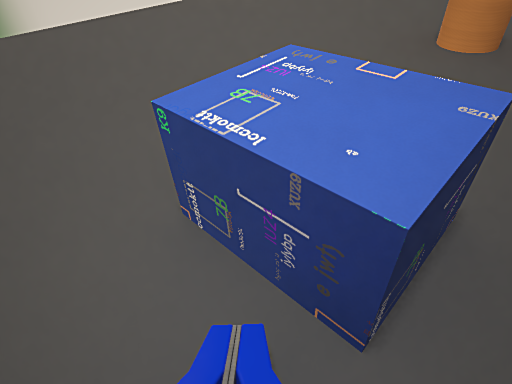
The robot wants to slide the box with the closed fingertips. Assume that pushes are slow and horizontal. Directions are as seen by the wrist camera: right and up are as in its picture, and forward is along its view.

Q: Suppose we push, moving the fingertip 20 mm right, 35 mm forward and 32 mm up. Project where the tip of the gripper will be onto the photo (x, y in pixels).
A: (293, 238)

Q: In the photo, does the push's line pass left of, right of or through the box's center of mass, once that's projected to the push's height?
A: Through it

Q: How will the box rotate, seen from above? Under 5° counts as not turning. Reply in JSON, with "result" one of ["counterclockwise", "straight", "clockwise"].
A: {"result": "straight"}
